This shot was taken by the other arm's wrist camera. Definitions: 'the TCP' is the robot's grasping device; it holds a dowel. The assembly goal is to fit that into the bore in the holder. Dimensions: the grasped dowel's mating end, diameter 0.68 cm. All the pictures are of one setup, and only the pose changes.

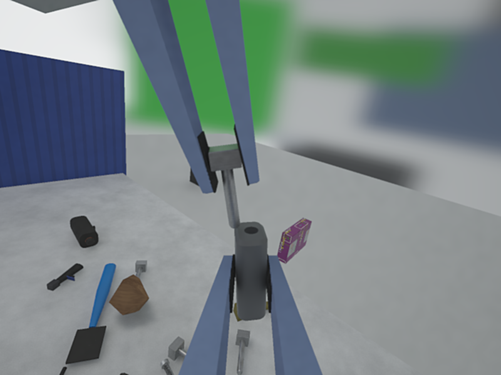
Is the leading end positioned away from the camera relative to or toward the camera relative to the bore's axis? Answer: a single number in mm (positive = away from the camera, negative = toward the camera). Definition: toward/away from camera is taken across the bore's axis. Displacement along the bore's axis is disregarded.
+1.9

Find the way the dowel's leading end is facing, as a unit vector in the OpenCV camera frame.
[0.10, 0.93, 0.36]

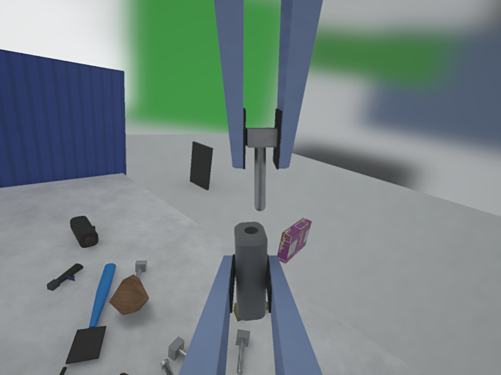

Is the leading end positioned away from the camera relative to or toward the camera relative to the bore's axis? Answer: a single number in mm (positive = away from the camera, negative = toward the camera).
+6.0

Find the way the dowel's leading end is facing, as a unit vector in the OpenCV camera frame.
[0.01, 0.97, 0.26]

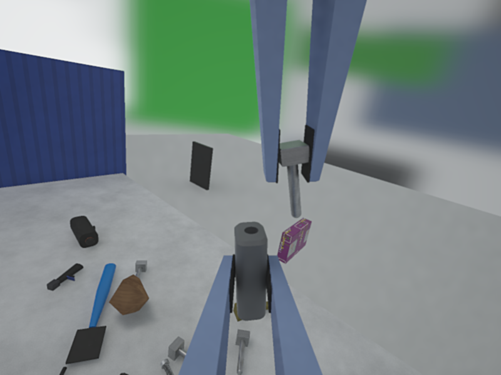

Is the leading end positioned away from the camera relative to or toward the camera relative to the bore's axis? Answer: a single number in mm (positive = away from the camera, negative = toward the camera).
+18.8

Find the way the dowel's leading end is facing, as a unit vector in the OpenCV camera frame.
[0.14, 0.91, 0.39]

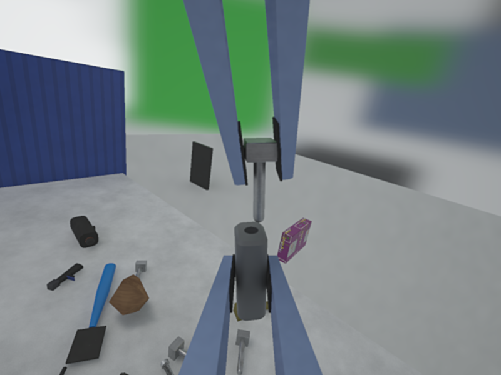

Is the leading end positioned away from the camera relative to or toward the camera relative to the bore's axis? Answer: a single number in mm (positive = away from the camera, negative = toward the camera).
+2.4

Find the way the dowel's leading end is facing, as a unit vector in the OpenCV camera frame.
[0.00, 0.94, 0.35]

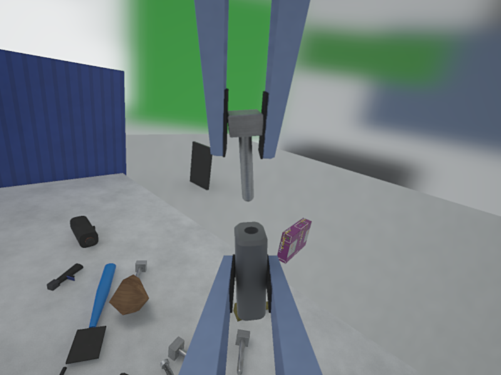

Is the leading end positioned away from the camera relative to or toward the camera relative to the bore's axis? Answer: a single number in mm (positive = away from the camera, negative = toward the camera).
-0.1

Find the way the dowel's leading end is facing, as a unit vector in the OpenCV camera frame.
[0.04, 0.90, 0.43]

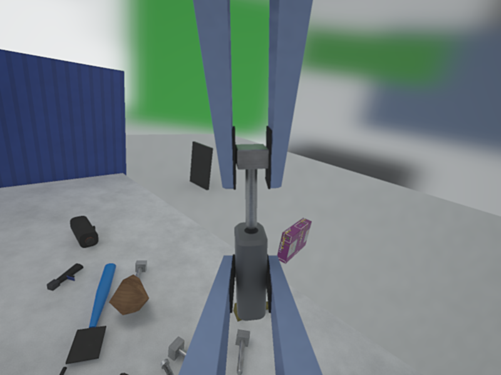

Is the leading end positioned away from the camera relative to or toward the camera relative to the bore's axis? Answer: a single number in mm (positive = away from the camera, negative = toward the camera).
0.0

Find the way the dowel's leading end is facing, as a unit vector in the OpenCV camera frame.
[0.00, 0.94, 0.35]

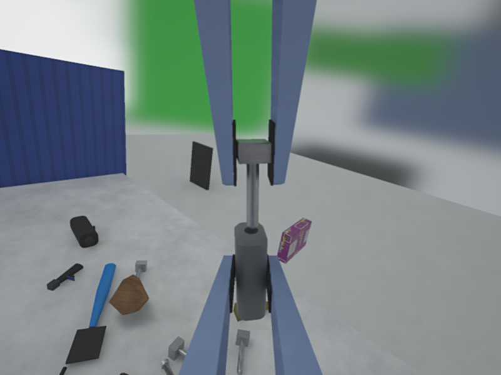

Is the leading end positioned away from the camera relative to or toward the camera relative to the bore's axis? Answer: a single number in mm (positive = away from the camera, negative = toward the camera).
-6.3

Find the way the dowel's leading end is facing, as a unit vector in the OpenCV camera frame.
[0.00, 0.95, 0.31]

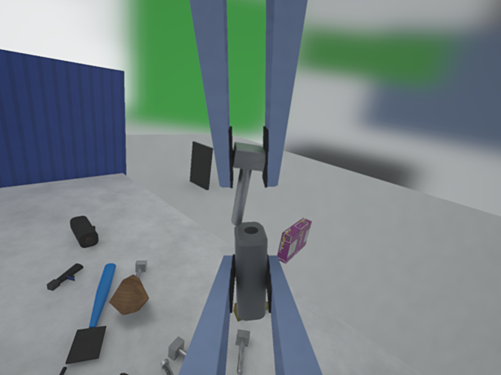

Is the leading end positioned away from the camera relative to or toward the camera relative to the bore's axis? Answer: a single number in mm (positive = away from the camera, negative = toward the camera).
+4.6

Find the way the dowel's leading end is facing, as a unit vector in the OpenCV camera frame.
[-0.18, 0.91, 0.39]
